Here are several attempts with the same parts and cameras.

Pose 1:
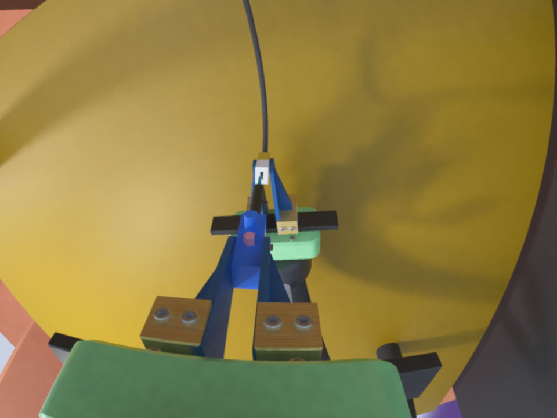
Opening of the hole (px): [261, 175]
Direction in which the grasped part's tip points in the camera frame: [0.01, -0.55, 0.83]
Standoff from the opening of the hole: 5 mm

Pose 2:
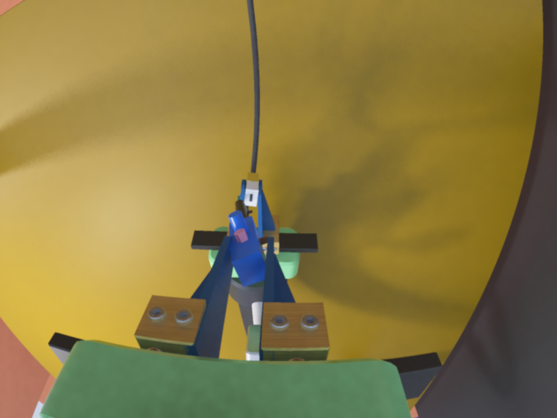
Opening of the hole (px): [251, 197]
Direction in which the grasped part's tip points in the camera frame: [-0.17, -0.36, 0.92]
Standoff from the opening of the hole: 1 mm

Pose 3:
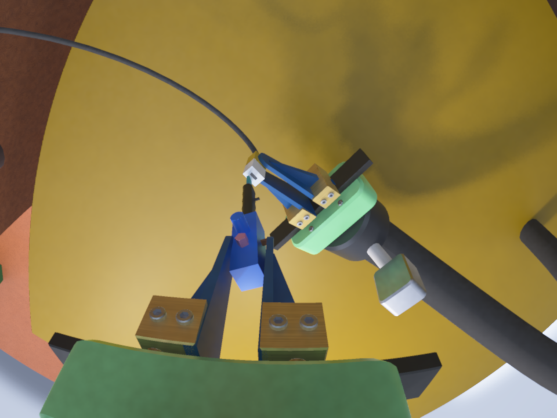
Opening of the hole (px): [253, 176]
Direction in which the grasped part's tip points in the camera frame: [-0.08, -0.56, 0.82]
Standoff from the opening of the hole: 1 mm

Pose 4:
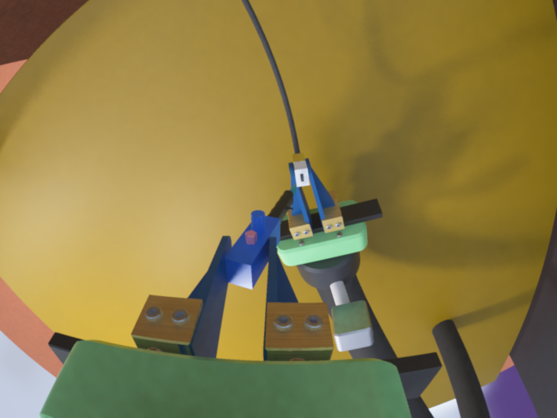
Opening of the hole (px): [302, 177]
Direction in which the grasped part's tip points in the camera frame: [0.32, -0.48, 0.82]
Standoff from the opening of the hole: 4 mm

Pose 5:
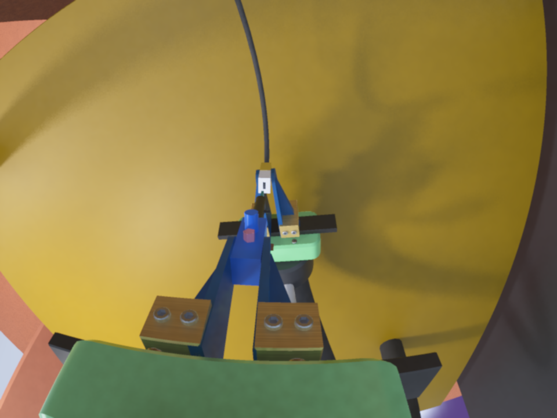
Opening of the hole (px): [264, 185]
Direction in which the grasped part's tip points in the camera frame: [0.03, -0.41, 0.91]
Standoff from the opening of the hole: 19 mm

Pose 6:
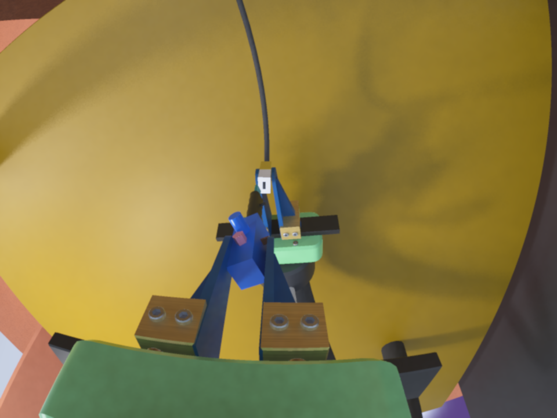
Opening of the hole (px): [264, 185]
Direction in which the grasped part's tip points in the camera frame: [-0.01, -0.48, 0.88]
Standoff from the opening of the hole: 10 mm

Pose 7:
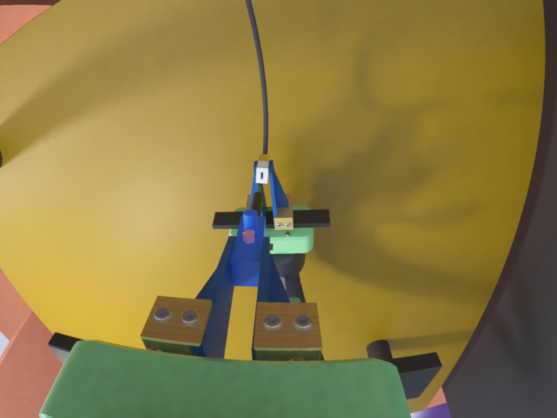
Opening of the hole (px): [261, 175]
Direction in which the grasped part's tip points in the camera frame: [0.00, -0.46, 0.89]
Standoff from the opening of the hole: 26 mm

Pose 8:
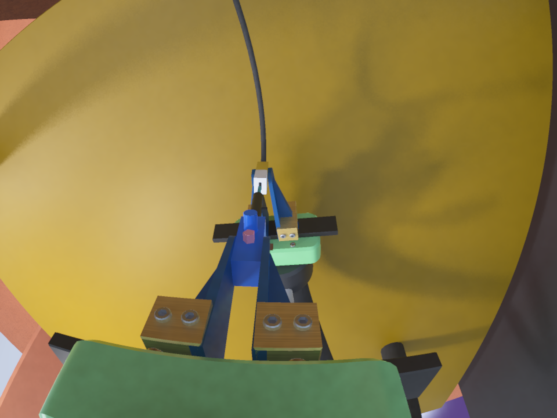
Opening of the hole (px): [260, 186]
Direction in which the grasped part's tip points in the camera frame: [0.00, -0.46, 0.89]
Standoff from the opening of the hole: 6 mm
